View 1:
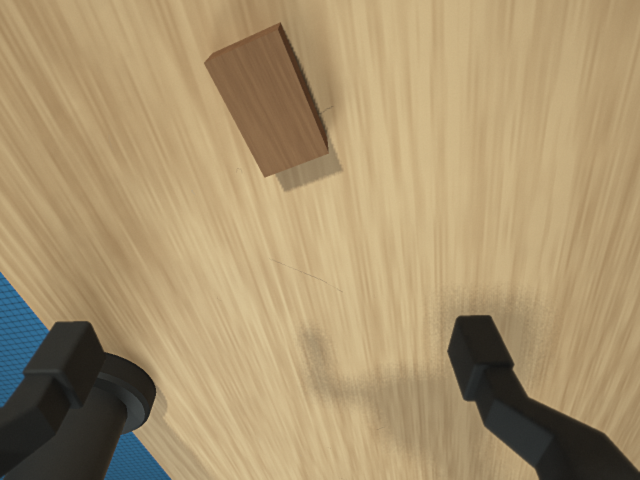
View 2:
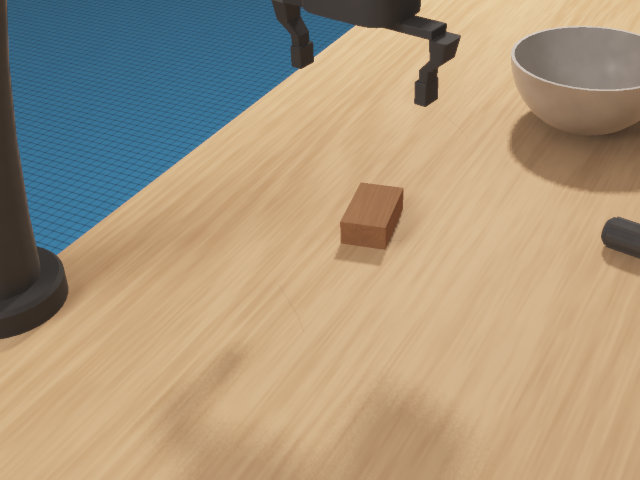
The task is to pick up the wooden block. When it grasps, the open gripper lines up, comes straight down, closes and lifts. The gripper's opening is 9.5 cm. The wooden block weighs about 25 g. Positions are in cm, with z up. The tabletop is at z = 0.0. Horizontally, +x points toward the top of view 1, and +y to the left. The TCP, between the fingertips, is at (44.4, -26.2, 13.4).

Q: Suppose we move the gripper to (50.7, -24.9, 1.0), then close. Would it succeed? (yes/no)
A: no

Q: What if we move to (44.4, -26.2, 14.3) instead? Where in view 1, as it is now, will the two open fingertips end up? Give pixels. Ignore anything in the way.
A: (85, 368) and (461, 362)

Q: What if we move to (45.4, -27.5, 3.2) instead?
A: (214, 151) and (421, 149)

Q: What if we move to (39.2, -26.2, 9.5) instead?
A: (176, 350) and (402, 346)
